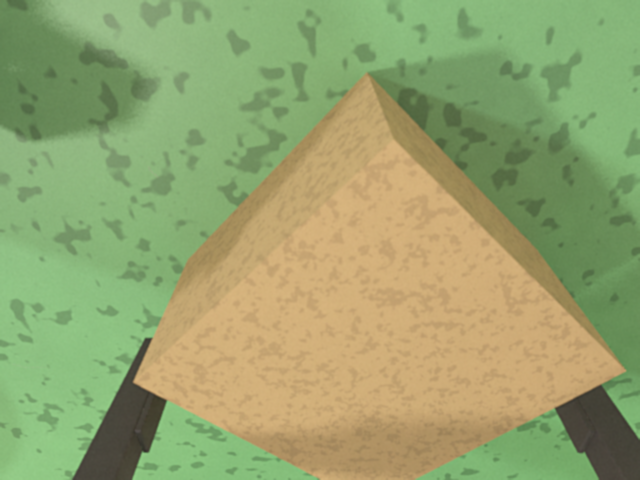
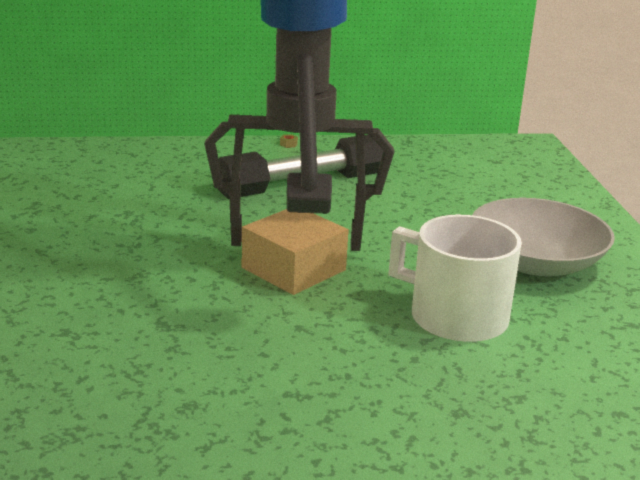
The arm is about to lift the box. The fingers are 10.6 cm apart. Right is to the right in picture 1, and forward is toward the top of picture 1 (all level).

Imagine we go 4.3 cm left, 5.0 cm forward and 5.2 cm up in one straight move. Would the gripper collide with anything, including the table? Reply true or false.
true
